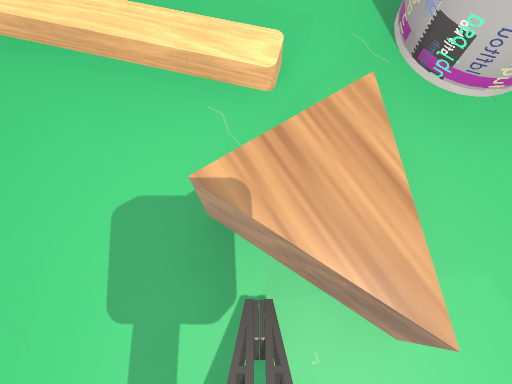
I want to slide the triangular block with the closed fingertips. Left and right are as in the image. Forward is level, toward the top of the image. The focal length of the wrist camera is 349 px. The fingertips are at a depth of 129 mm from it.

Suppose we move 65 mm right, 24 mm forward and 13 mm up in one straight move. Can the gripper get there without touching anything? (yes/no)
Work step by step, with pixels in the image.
Path of the gripper's tip: (259, 309) to (440, 239)
Height above the table: 9 mm to 21 mm
After 19 mm, a finger hits the triangular block at (322, 280).
Answer: no
